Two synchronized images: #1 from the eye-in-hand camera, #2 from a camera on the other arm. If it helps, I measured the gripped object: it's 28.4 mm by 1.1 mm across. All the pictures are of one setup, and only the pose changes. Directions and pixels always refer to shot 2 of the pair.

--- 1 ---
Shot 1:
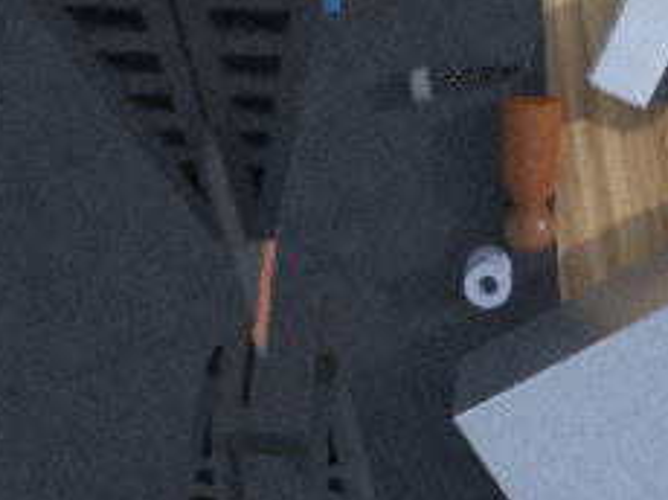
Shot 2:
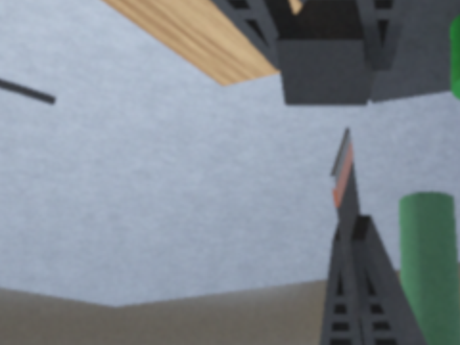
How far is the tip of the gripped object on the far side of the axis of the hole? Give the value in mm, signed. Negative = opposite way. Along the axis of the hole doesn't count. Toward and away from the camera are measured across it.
+2.5

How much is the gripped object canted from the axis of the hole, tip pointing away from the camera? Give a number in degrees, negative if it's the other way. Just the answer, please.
-3
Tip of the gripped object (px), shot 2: (340, 150)
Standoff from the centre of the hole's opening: 22.3 mm

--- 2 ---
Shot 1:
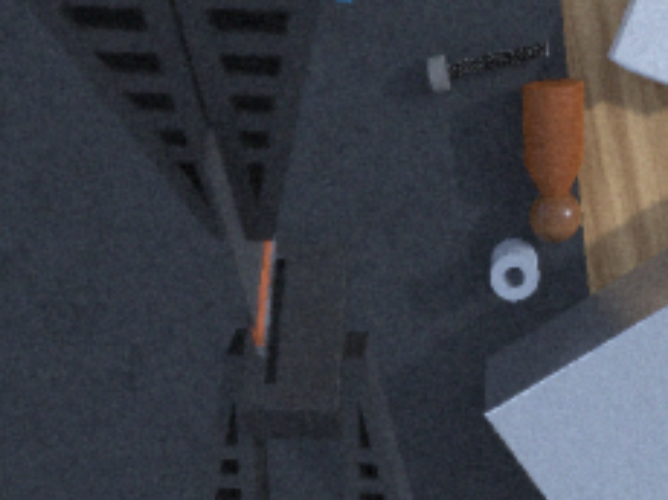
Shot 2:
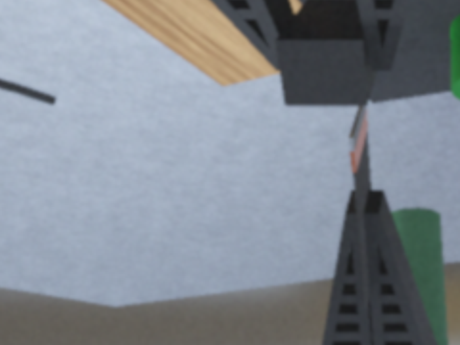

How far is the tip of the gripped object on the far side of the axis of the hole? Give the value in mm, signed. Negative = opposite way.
0.0

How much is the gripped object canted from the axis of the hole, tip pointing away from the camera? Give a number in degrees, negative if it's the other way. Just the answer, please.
0
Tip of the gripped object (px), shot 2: (357, 115)
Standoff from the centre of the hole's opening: 11.0 mm

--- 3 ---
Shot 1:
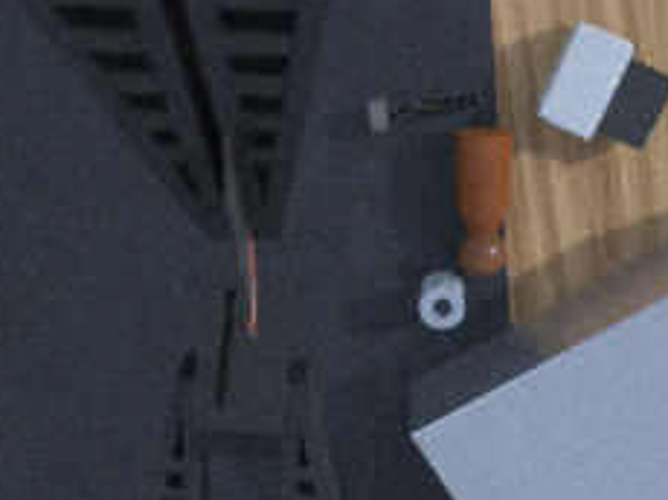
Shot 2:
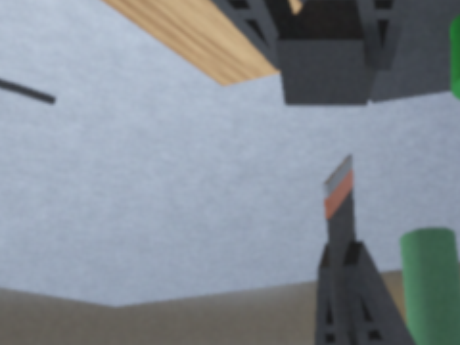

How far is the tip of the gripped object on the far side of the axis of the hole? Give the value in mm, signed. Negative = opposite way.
+3.7

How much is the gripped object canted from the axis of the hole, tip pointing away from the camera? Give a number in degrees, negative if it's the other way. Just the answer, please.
+10
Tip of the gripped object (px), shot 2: (338, 168)
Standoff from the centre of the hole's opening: 28.7 mm

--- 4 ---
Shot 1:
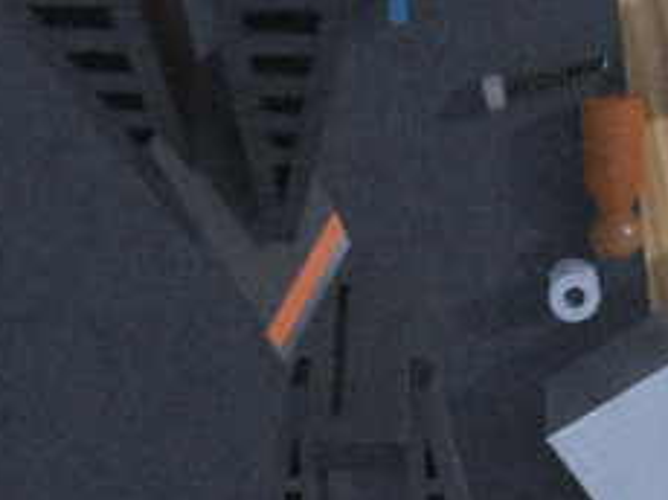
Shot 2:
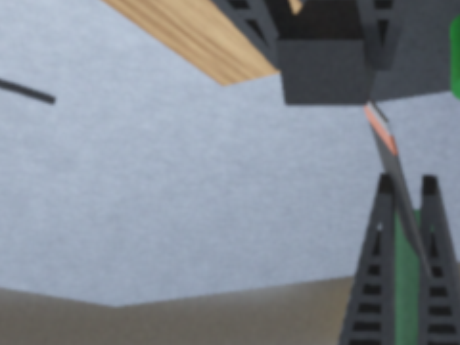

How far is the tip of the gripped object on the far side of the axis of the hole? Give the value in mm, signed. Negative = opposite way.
+4.4

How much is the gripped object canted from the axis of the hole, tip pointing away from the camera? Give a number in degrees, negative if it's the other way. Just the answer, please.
-3
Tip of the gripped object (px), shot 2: (372, 103)
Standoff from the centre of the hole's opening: 9.5 mm
